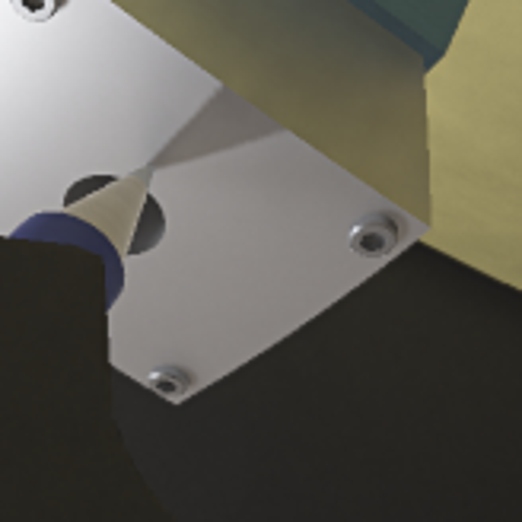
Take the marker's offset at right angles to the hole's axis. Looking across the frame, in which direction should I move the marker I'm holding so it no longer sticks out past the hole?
To the left.
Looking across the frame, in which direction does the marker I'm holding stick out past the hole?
To the right.
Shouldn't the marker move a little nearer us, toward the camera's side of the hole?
No
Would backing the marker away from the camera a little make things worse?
No
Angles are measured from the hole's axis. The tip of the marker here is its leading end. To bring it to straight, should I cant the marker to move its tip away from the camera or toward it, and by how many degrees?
Tip toward the camera, 6°
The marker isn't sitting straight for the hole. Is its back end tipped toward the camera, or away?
Toward
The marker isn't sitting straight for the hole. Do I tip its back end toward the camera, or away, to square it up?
Away
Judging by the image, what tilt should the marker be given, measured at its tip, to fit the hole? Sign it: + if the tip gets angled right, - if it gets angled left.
-8°
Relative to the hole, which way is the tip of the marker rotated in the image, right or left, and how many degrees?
Right, 8 degrees
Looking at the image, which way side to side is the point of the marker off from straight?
Right
